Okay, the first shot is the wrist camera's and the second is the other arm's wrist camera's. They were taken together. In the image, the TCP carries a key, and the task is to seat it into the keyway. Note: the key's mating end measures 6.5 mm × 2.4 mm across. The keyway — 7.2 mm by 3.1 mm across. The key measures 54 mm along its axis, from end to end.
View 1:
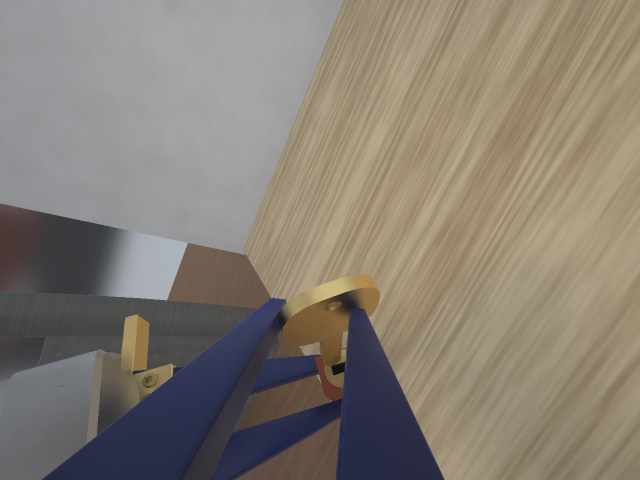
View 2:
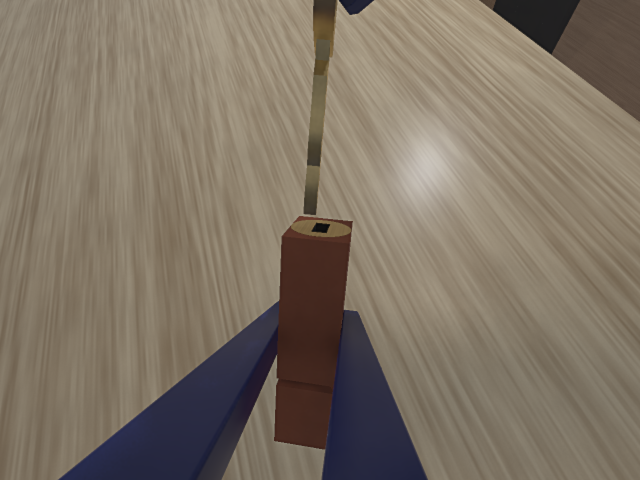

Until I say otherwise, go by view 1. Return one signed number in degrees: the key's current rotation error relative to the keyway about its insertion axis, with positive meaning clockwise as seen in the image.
-6
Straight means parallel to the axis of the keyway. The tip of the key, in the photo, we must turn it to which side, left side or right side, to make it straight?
right
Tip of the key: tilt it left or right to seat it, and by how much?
Right by 9°
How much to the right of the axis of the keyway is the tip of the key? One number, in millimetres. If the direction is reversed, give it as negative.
-3.5
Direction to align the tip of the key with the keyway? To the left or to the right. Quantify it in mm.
Right, 3.5 mm
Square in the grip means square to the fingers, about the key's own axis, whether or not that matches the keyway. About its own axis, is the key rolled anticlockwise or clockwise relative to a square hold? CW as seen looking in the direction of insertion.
Anticlockwise
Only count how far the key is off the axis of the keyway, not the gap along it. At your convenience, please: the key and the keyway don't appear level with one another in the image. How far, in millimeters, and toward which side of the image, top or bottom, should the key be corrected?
Toward the bottom, 1.2 mm
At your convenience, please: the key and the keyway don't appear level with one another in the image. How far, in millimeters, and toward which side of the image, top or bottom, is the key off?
Toward the top, 1.2 mm
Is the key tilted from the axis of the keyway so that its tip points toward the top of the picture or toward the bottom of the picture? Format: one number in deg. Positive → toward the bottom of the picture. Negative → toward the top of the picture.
+3
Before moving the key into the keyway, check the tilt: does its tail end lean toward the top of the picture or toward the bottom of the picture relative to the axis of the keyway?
Up
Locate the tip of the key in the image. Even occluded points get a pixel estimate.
(330, 362)
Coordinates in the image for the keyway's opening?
(341, 367)
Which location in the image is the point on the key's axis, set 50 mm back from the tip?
(330, 298)
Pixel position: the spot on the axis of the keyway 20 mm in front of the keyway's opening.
(333, 353)
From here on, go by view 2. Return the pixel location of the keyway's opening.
(321, 227)
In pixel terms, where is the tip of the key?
(309, 214)
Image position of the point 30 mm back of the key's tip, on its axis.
(323, 49)
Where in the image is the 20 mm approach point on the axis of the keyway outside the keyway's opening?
(328, 125)
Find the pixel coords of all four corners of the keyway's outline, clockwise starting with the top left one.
(316, 222), (330, 224), (326, 233), (310, 231)
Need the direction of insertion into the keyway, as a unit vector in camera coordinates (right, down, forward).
[-0.07, 0.95, 0.29]
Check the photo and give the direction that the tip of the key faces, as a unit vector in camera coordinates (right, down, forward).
[-0.09, 0.99, 0.14]
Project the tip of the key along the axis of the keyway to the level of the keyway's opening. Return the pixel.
(308, 230)
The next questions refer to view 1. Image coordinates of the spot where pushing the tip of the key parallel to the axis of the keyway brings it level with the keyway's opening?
(331, 364)
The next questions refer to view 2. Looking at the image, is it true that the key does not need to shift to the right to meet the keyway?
No
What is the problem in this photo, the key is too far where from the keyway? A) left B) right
A
